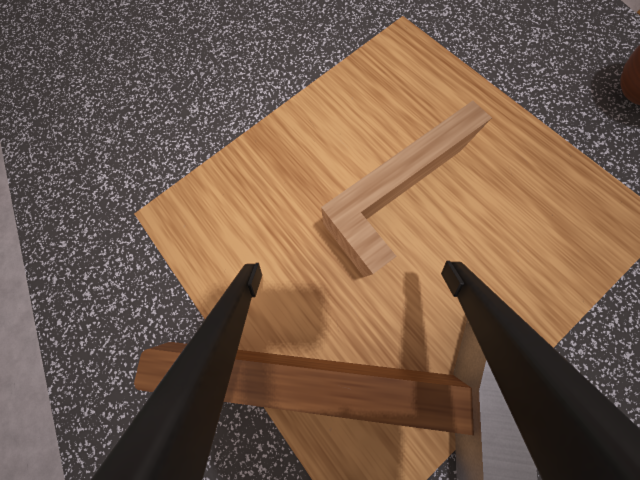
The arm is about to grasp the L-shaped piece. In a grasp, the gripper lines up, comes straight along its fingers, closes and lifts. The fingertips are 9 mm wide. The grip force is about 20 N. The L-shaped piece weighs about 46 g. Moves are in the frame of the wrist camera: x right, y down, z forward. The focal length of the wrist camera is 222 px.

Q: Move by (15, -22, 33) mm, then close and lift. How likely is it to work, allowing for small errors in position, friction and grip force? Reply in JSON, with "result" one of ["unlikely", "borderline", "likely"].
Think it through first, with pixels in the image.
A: Open fingertips: (296, 229) and (437, 226)
Their height above the table: 9 mm
Way in: clear.
The fingers overlap it by 40 mm from their tips.
Width at the pads: 32 mm
Once gripped, the pads press on it head-on.
Weight: about 46 g
Center of mass: (392, 190)
The pads can hold that.
Answer: {"result": "likely"}
